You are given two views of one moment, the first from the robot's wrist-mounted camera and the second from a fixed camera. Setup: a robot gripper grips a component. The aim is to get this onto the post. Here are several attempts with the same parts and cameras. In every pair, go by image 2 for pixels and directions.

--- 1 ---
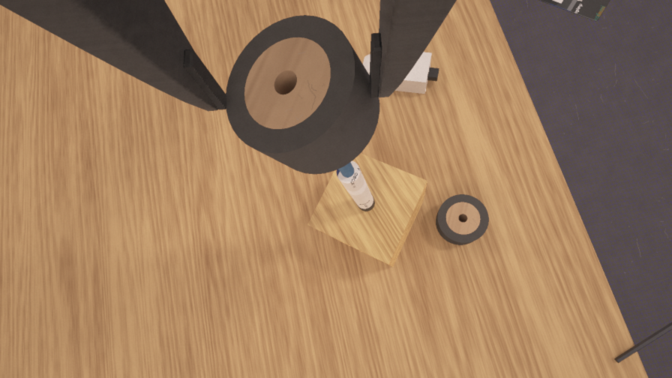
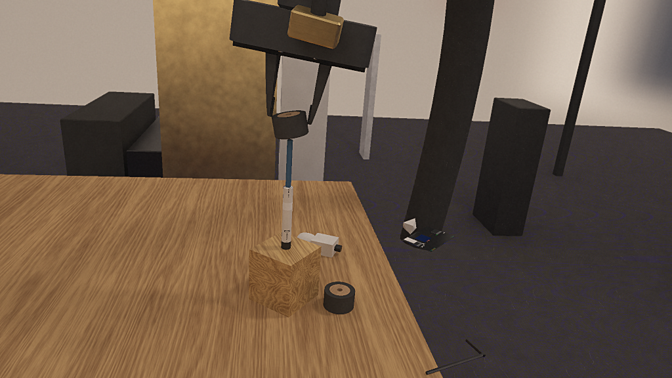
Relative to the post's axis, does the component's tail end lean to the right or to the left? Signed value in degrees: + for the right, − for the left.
-11.1
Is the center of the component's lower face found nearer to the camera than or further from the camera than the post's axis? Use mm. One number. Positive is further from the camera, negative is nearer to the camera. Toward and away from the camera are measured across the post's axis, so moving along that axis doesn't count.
-0.2
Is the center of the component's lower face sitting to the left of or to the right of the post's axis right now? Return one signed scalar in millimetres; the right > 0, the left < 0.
+1.8
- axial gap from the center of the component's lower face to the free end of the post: 5.6 mm

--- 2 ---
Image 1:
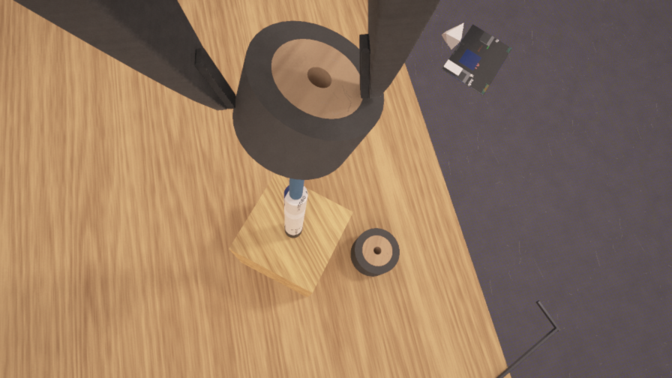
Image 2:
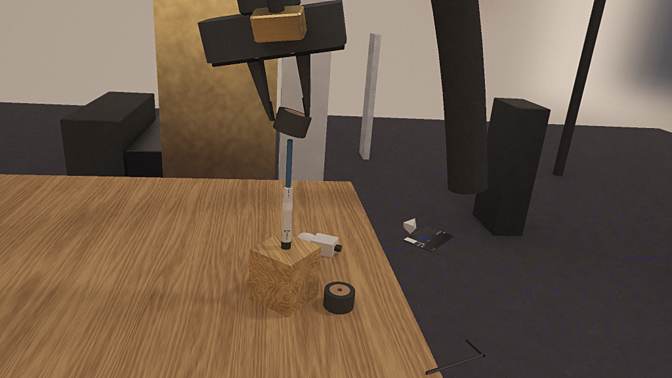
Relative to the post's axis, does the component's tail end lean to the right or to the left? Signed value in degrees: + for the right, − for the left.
+15.8
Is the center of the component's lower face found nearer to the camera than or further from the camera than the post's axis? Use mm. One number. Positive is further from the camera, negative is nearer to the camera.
+1.5
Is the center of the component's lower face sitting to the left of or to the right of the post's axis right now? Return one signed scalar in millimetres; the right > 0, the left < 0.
-1.4
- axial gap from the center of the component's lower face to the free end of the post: 7.6 mm

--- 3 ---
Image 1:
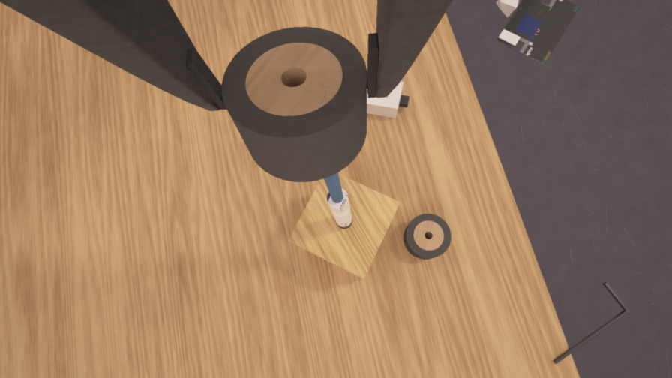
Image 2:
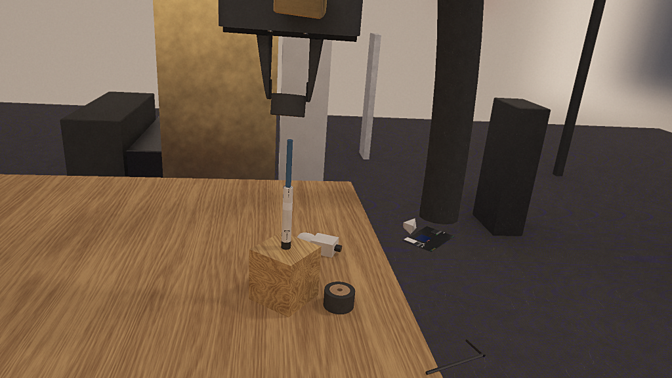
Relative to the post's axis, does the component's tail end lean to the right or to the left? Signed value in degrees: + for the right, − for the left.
+2.0
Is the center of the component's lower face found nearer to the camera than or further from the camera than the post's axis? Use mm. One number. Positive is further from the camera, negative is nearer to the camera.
+3.6
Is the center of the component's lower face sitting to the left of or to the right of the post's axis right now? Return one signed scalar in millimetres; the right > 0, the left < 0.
-3.5
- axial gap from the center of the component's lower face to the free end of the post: 24.6 mm
